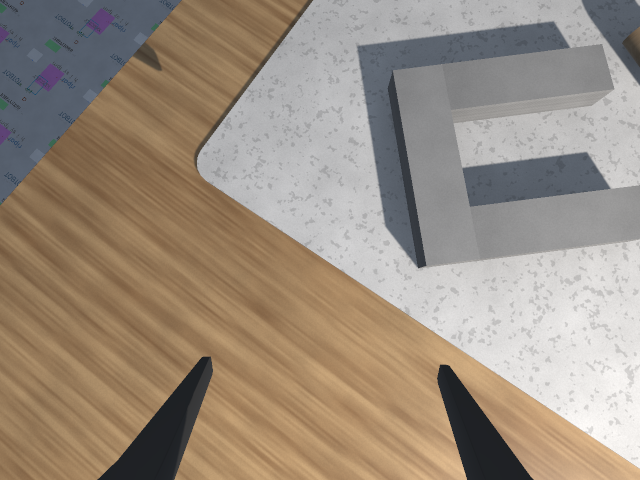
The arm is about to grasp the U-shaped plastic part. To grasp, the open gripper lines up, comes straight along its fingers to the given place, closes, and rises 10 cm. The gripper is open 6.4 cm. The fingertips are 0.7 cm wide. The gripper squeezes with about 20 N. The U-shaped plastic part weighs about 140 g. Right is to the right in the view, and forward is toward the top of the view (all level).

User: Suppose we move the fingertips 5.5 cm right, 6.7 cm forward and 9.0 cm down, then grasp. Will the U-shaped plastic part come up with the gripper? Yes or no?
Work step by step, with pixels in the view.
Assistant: Open fingertips: [367, 208] and [484, 211]
Their height above the table: 1.6 cm
Way in: a finger hits the U-shaped plastic part at [486, 219].
Answer: No
